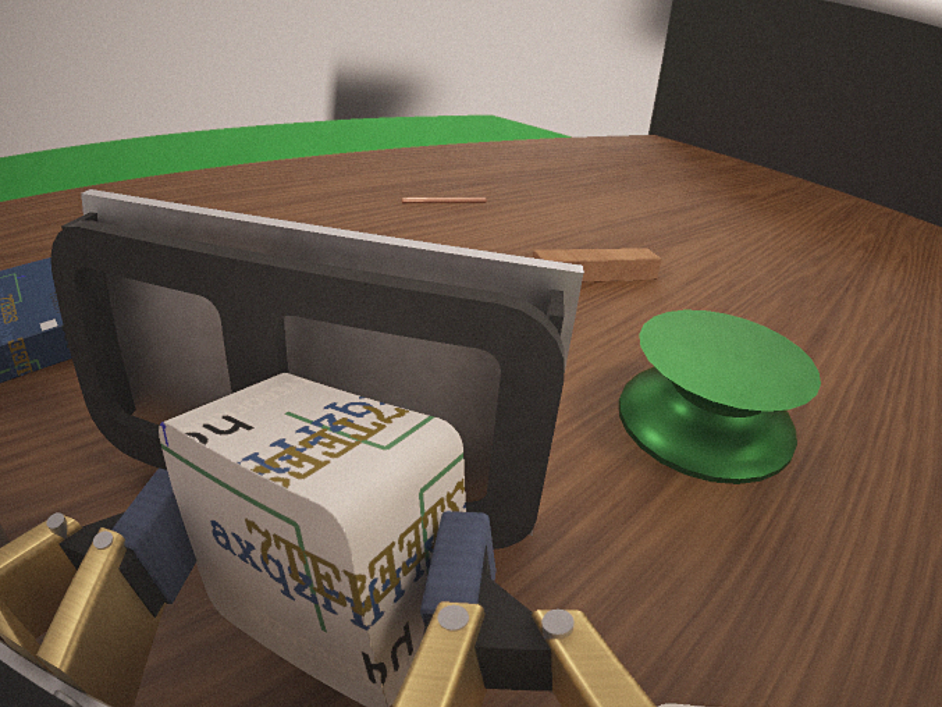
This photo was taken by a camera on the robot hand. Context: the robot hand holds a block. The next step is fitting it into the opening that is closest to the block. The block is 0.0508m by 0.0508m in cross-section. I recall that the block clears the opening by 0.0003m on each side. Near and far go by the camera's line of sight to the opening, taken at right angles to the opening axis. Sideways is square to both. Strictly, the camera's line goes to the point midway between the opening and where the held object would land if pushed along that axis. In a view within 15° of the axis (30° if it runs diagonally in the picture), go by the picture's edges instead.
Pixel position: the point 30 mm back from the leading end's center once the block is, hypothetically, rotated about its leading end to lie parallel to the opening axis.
(326, 607)

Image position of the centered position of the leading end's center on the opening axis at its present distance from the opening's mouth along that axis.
(364, 470)

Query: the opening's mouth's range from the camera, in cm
13.4 cm

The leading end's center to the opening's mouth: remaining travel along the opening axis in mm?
15.2 mm

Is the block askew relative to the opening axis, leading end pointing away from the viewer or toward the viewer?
away

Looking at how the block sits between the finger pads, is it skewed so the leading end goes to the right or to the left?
right

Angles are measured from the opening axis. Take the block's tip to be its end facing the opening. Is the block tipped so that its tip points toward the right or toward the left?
Its tip points toward the right.

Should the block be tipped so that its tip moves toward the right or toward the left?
Its tip should move toward the left.

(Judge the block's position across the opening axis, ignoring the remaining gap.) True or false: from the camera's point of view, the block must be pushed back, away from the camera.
False

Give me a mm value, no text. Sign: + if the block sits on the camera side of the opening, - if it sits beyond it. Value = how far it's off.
-8.1

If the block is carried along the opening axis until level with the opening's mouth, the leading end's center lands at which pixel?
(384, 454)

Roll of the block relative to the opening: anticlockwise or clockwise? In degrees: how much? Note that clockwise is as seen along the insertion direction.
anticlockwise, 9°

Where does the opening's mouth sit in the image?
(382, 427)

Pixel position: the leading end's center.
(367, 498)

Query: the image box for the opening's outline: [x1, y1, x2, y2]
[272, 311, 503, 518]
